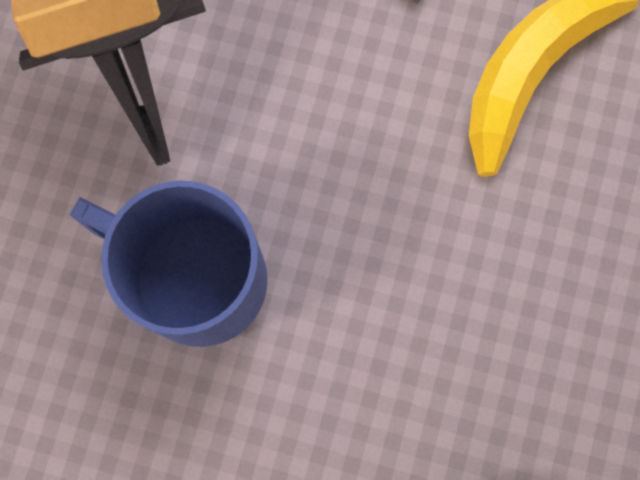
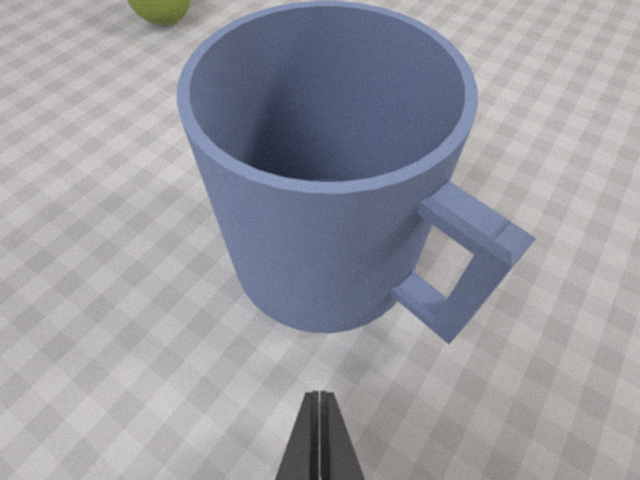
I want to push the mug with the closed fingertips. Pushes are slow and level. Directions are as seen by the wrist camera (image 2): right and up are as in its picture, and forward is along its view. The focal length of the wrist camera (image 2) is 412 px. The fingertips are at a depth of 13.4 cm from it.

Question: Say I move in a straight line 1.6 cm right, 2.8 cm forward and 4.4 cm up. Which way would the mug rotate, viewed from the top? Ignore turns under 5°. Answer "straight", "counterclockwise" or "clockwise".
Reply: counterclockwise
